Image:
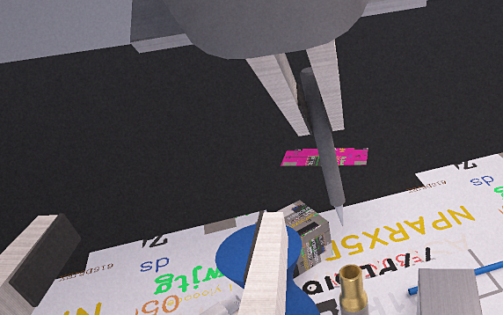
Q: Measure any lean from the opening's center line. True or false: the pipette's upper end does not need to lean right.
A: false

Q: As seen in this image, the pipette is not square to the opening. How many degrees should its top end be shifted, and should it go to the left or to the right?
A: 5 degrees, to the right

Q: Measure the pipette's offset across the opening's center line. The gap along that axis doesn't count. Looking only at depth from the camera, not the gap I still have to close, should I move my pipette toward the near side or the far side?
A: Toward the near side.

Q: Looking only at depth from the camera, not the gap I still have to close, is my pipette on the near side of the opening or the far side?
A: It's on the far side.

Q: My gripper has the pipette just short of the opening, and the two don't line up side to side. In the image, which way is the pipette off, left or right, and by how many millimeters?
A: Left, 1.3 mm

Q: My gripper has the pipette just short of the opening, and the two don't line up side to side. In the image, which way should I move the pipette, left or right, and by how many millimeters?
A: Right, 1.3 mm

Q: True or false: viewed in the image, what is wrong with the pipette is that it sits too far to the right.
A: False
